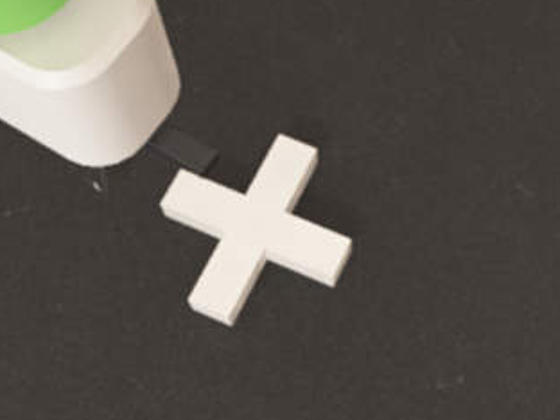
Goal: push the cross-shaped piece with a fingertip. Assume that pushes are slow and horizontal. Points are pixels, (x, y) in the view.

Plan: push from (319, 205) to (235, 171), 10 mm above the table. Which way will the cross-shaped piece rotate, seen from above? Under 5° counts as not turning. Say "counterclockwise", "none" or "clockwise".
counterclockwise

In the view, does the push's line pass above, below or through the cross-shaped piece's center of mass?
Above it

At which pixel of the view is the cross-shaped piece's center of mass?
(256, 227)

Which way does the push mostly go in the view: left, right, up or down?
left
